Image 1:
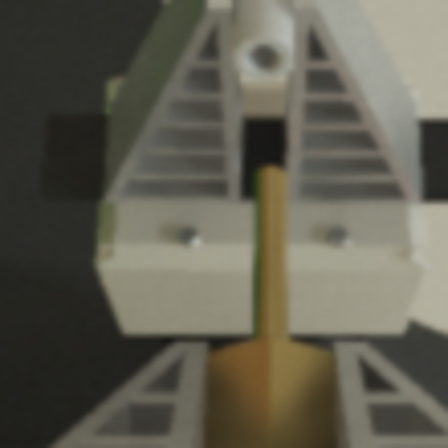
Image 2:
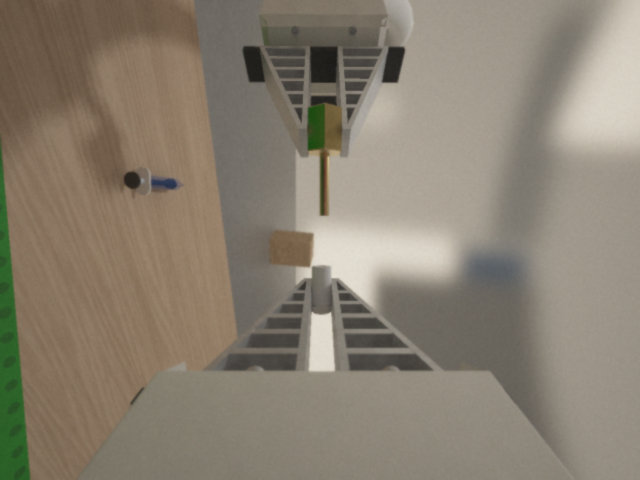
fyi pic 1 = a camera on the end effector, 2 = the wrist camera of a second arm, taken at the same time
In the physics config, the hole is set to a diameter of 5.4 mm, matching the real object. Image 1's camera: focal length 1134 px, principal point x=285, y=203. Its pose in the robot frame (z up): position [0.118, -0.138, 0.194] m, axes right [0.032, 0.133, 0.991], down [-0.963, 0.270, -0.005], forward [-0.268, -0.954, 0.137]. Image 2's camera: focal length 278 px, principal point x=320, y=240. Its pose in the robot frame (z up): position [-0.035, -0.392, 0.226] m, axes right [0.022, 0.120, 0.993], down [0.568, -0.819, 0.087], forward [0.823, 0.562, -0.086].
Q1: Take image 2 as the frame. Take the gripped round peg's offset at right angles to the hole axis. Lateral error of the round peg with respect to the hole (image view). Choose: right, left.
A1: Right

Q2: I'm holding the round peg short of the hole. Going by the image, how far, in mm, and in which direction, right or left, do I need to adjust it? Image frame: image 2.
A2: 1.4 mm, left

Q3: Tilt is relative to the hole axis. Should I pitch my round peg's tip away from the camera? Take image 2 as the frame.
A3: No.

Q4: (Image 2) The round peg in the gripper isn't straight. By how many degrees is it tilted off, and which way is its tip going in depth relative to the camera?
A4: 5°, tip away from the camera
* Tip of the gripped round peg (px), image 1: x=270, y=176
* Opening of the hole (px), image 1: x=262, y=59
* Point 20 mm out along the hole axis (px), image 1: x=261, y=149
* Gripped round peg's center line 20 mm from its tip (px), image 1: x=270, y=292
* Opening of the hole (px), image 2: x=321, y=265
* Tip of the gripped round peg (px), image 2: x=324, y=216
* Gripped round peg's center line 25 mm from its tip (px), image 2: x=324, y=166
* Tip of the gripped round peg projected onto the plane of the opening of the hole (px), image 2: x=324, y=265
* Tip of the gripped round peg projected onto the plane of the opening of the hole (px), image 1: x=271, y=59

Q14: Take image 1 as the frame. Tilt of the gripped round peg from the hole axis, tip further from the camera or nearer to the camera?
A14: Nearer
